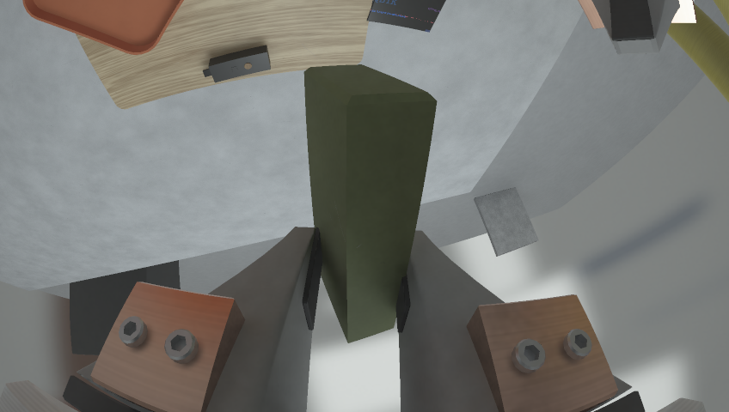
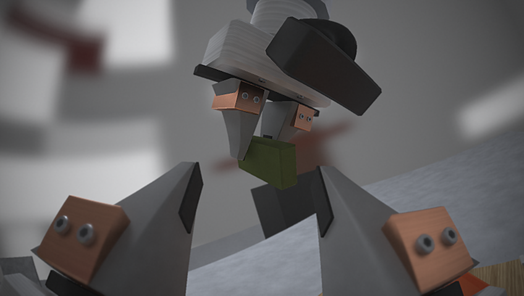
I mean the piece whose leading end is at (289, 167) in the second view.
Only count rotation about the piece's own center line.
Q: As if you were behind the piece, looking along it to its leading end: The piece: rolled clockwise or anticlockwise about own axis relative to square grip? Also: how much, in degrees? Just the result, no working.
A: clockwise, 22°
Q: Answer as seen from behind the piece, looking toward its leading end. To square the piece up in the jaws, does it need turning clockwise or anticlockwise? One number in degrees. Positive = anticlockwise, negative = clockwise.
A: 22
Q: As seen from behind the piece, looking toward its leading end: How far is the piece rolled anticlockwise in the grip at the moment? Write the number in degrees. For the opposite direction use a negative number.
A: -22
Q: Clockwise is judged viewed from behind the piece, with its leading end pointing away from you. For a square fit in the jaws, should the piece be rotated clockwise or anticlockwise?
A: anticlockwise
